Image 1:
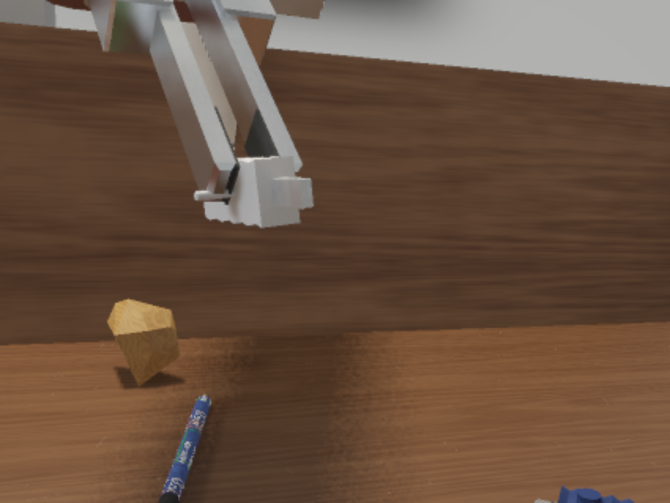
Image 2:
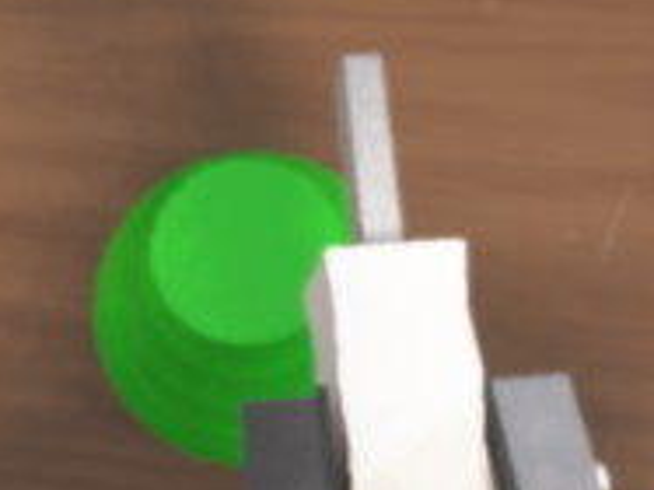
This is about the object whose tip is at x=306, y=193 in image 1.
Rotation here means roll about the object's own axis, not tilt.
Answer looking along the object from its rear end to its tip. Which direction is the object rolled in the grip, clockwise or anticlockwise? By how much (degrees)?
Clockwise, 6 degrees
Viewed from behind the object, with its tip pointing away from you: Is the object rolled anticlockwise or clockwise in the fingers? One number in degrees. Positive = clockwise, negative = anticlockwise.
6
